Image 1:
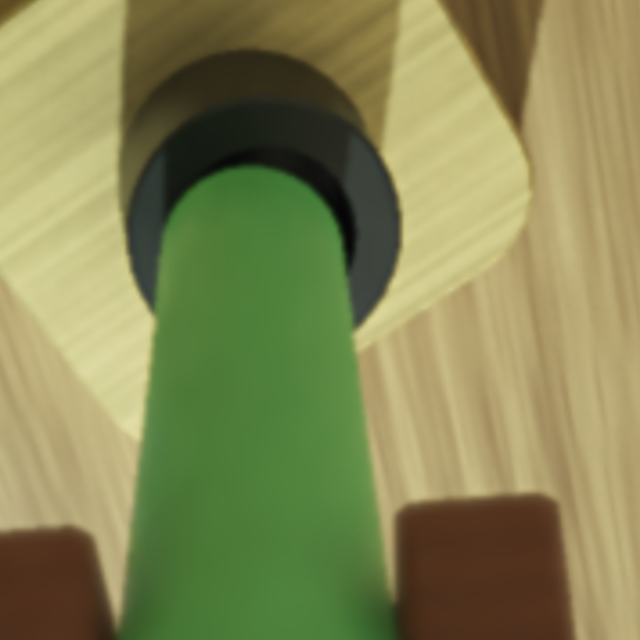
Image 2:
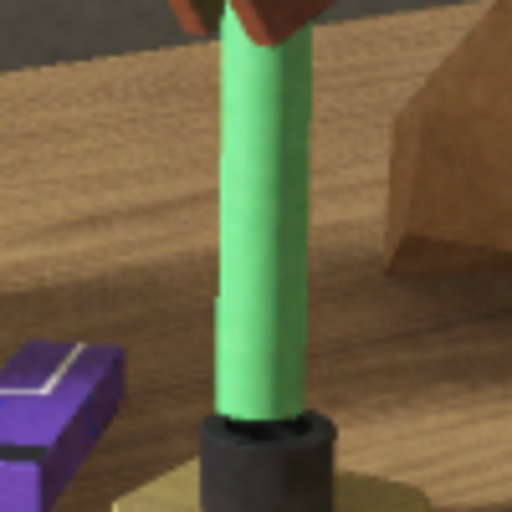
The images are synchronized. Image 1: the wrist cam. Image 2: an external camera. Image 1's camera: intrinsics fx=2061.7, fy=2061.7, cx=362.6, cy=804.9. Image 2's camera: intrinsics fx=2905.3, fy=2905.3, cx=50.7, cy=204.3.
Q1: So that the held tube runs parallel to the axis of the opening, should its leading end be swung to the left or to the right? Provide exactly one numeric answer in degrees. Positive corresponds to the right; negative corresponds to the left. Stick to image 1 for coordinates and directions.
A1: -5
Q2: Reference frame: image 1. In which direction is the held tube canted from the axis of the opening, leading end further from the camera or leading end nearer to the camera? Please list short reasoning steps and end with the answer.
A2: Leading end at x=252, y=259
50 mm back along its center line: x=256, y=522
If it were straight, that would be at x=344, y=562
The difference has a component of 63.0 px nearer to the camera
At about 15.82 px/mm, that's 63.0 / 15.82 = 4.0 mm
Its tail end leans asin(4.0 / 50) = 5° that way, so its leading end points further from the camera
=> Further
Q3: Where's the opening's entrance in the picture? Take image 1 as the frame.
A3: x=266, y=238
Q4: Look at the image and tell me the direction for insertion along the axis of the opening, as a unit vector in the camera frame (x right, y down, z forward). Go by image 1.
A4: [-0.15, -0.56, 0.81]
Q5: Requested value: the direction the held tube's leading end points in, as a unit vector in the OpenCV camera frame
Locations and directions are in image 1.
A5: [-0.05, -0.52, 0.85]
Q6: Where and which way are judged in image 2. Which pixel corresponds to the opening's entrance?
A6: x=268, y=425
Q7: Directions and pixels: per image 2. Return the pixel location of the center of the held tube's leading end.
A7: x=260, y=409
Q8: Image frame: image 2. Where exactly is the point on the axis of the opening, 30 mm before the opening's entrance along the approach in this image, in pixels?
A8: x=271, y=243
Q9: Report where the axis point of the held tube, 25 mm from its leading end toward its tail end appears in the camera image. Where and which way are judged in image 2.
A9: x=263, y=254
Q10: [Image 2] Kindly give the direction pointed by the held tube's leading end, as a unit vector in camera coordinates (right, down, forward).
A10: [-0.01, 0.99, 0.15]
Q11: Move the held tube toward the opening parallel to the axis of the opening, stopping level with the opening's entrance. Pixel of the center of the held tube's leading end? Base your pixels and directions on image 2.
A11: x=260, y=423
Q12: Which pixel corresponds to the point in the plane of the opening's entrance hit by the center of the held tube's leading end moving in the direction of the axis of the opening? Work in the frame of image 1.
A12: x=249, y=249
